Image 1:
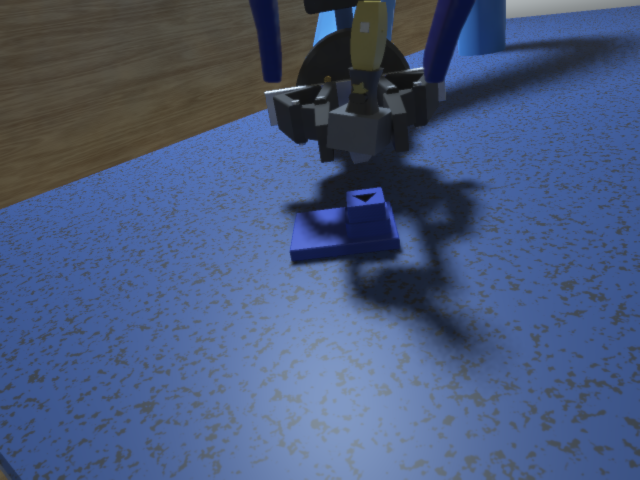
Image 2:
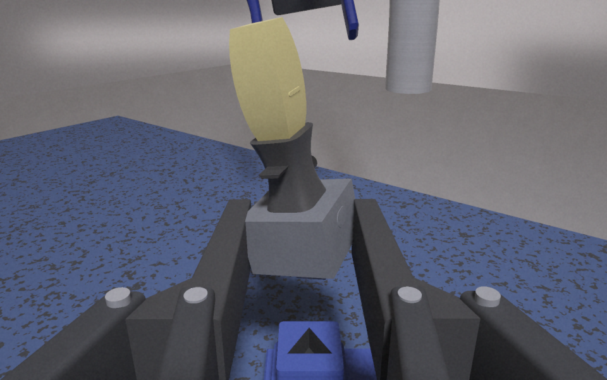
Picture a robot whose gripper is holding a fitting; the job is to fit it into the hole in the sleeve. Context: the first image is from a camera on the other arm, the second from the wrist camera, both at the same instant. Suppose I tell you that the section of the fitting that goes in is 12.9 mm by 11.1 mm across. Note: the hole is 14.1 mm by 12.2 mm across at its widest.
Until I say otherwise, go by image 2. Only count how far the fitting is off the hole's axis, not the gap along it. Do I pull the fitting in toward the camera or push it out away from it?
Pull it in toward the camera, 6 mm.

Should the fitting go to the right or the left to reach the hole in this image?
The left

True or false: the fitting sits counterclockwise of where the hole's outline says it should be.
False.

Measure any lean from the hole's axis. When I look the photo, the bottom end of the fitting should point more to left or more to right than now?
left

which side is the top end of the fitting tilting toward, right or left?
left

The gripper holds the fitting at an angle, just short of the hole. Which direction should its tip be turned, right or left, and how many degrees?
Left, 11.5 degrees
